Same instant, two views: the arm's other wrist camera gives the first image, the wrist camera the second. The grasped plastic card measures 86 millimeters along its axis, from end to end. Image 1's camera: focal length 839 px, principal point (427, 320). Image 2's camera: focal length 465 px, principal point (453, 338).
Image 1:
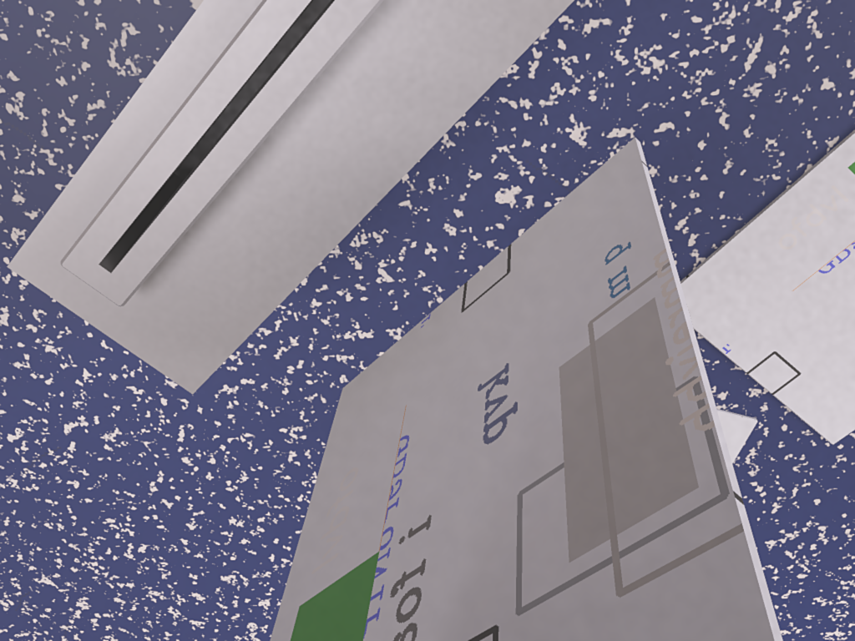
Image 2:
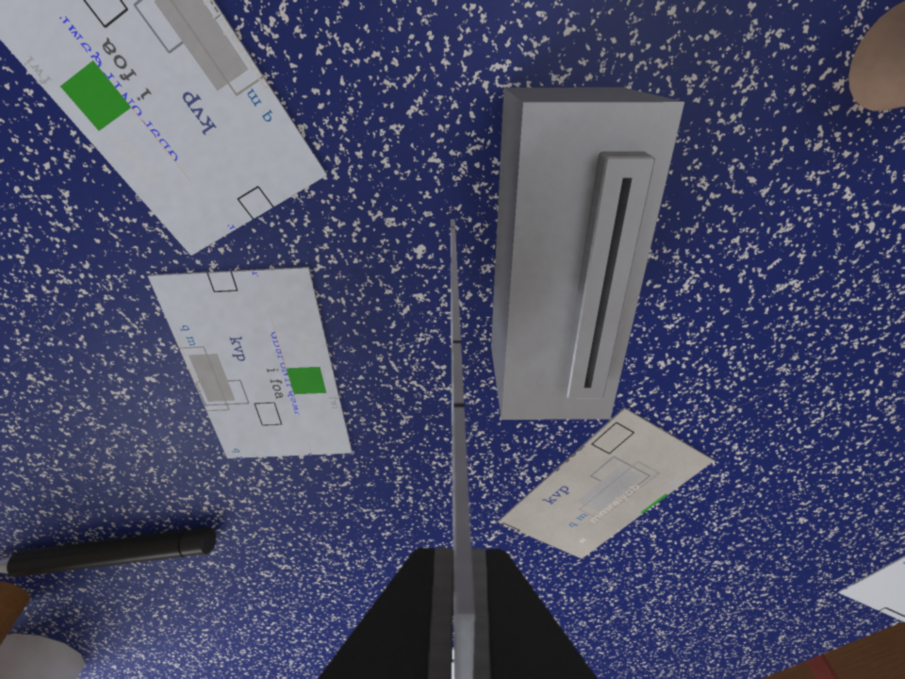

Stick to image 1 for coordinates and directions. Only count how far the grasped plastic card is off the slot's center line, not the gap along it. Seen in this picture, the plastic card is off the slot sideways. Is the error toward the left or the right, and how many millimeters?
Toward the right, 36.1 mm
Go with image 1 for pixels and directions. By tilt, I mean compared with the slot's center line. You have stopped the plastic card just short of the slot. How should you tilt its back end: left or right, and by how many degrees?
Right, 2°
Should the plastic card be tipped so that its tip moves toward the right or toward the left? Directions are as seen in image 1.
Its tip should move toward the left.
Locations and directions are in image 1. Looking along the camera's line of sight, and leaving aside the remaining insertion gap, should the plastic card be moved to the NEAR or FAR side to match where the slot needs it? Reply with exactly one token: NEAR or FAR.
NEAR
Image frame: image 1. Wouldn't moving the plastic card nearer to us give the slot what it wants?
Yes
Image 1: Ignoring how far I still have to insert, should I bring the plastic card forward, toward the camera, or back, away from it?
I should bring it forward.
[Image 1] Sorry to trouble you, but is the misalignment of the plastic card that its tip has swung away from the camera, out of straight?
No
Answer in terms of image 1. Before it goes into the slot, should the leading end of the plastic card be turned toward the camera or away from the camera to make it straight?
away
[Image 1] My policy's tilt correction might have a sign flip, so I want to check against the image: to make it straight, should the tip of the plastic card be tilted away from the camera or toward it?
The tip should be tilted away from the camera.
